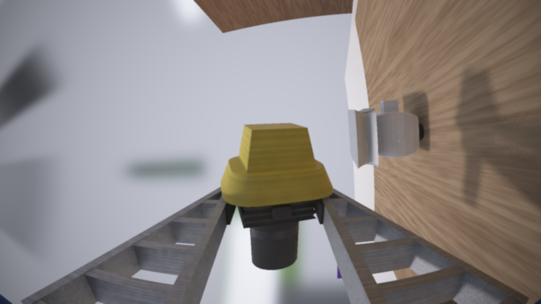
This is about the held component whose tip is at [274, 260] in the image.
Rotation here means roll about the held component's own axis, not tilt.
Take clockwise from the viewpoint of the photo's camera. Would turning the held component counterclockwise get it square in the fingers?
No

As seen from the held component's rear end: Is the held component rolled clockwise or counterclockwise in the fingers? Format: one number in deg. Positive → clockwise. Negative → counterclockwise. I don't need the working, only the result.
-15

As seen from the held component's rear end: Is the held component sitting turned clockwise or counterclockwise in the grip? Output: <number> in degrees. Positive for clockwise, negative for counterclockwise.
-15

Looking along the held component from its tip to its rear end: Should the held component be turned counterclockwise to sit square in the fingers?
Yes
